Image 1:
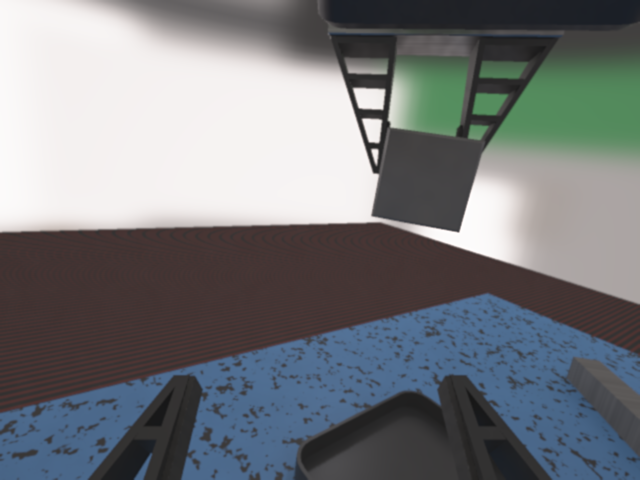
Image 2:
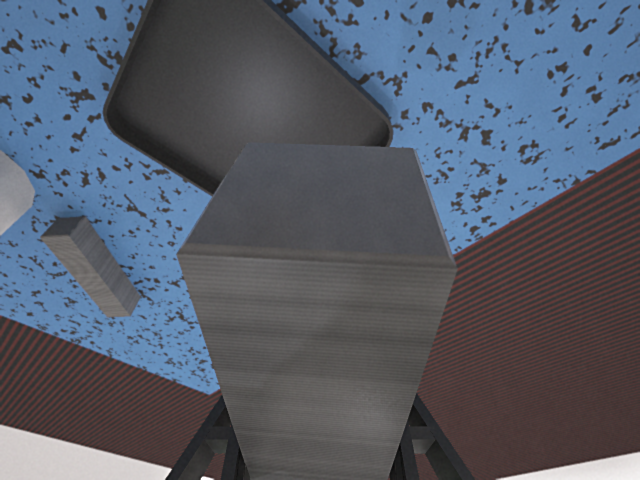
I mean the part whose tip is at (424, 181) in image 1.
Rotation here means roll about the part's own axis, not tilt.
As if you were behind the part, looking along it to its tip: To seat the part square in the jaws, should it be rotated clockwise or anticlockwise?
Clockwise
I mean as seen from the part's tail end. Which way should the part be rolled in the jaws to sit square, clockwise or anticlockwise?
Clockwise
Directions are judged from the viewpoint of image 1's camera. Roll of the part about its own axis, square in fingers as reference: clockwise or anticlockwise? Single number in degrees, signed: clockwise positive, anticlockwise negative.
4
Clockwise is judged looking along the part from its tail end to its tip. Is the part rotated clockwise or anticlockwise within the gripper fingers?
Anticlockwise
